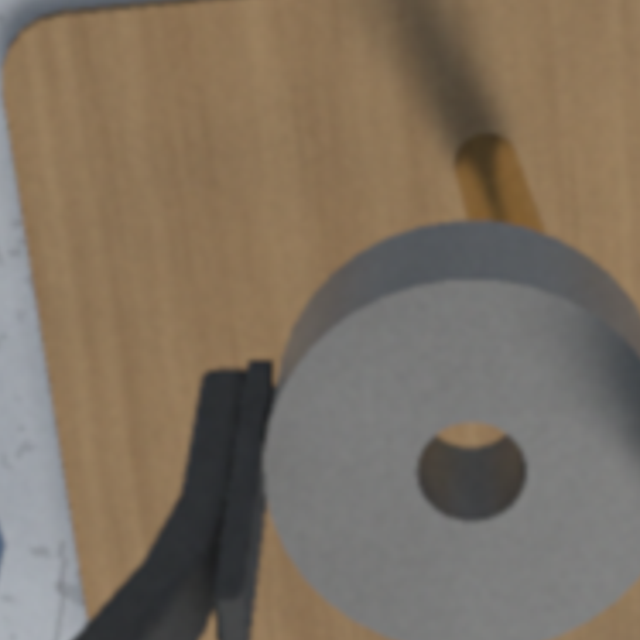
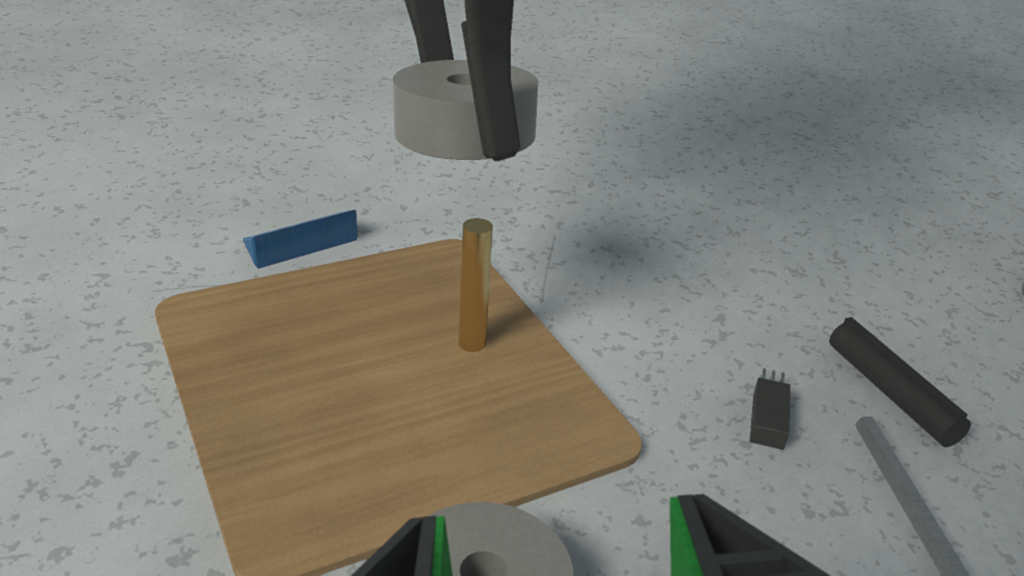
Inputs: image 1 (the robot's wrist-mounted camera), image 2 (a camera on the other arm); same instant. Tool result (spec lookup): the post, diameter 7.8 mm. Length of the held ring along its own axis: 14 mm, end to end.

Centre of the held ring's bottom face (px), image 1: (470, 400)
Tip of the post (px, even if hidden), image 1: (525, 289)
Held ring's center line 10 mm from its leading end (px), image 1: (471, 450)
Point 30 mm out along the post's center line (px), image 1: (566, 422)
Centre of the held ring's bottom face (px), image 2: (465, 134)
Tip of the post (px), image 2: (477, 225)
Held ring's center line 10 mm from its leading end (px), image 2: (465, 95)
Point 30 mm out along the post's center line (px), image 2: (483, 116)
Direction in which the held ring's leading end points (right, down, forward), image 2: [-0.03, 0.87, 0.49]
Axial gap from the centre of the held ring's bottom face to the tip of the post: 22.0 mm
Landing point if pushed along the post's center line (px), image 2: (462, 212)
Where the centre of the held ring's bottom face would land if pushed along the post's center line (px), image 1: (449, 304)
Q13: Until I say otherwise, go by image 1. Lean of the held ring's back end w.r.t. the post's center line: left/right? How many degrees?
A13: Left, 5 degrees
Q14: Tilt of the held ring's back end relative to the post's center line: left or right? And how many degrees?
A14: Left, 5 degrees
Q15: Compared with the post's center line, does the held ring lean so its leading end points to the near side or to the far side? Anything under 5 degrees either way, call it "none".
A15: none
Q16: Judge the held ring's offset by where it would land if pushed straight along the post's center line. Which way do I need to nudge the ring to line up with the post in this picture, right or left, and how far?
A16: Right, 7.8 mm
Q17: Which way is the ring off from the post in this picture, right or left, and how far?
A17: Left, 7.8 mm
